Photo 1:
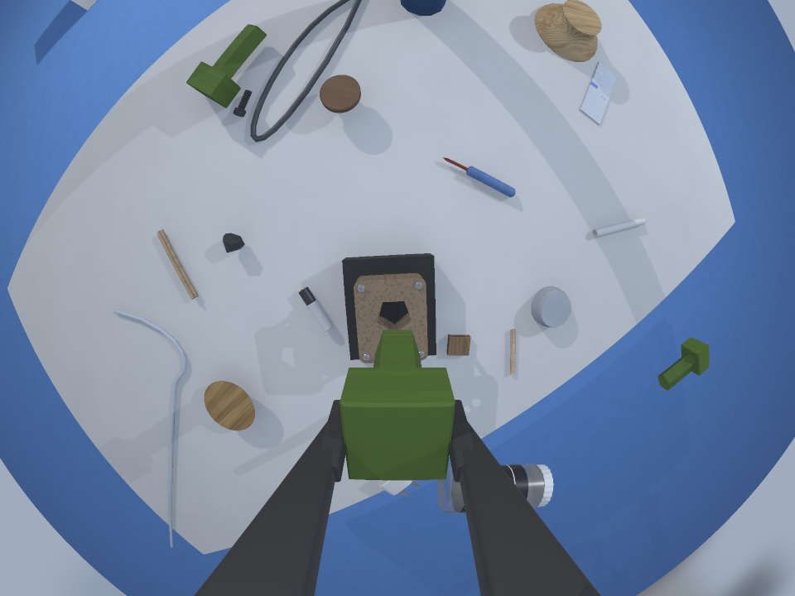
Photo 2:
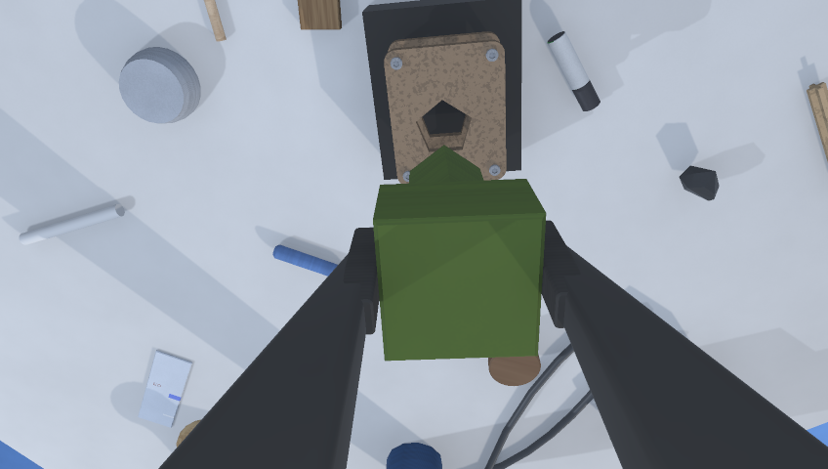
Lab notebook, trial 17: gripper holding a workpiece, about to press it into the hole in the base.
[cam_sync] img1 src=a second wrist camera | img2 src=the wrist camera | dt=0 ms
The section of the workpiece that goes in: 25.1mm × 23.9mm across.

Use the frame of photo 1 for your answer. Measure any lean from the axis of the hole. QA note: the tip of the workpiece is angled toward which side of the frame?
Right
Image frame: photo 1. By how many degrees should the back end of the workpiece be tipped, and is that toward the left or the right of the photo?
2.6°, toward the right.
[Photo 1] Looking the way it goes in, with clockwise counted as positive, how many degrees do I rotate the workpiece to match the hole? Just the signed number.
-2.6
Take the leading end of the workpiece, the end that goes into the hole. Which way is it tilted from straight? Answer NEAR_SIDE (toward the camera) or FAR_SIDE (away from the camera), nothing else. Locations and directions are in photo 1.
NEAR_SIDE
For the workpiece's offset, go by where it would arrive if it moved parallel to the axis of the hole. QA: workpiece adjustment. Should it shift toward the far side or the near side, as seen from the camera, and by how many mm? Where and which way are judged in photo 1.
Near side, 1.2 mm
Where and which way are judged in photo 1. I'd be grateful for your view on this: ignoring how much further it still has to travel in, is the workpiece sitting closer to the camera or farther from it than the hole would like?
farther
